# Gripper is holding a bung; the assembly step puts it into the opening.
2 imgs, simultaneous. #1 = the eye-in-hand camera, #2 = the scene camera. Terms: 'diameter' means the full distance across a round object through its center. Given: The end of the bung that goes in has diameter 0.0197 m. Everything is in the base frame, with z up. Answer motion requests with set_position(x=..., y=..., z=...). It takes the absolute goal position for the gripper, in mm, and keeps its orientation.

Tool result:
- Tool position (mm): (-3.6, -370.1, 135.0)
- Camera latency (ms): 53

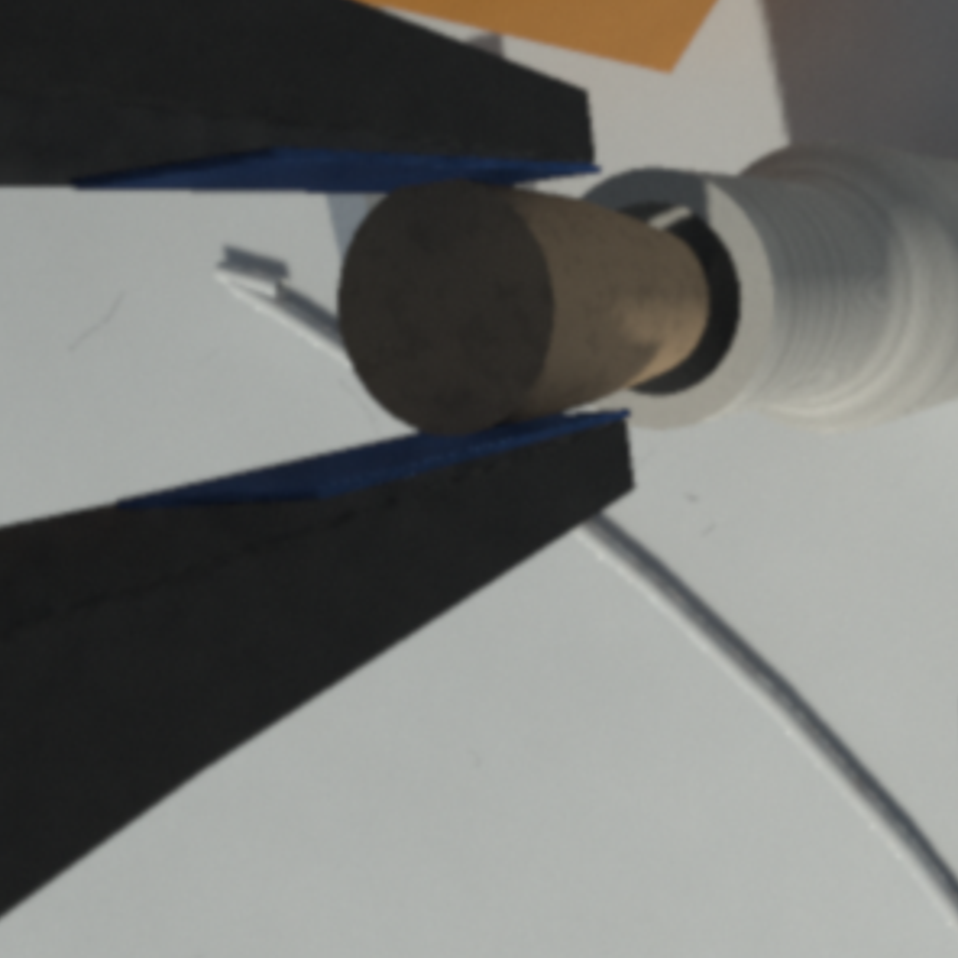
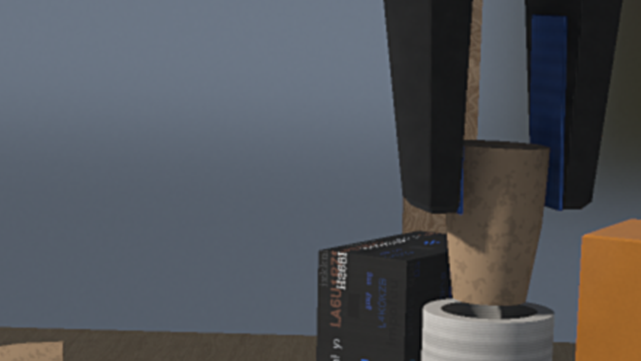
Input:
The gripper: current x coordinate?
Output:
-3.6 mm

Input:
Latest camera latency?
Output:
53 ms

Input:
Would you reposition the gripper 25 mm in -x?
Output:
set_position(x=-28.6, y=-370.1, z=135.0)
